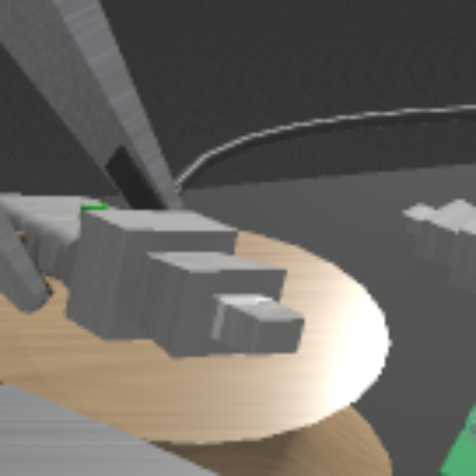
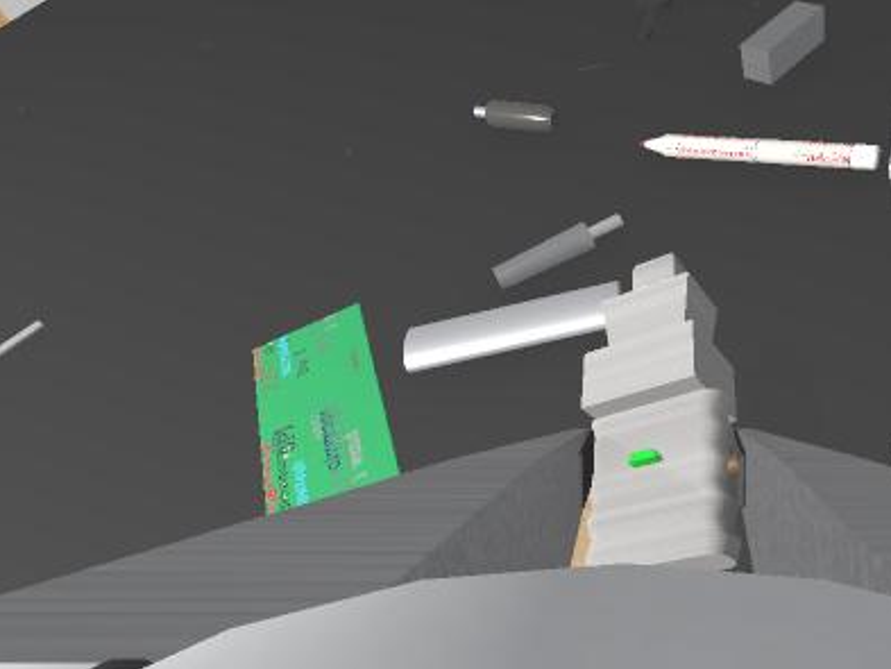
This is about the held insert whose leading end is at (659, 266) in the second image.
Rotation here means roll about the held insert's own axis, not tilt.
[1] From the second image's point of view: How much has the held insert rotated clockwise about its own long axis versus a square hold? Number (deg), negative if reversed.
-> -28
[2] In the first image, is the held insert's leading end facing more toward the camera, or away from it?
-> toward
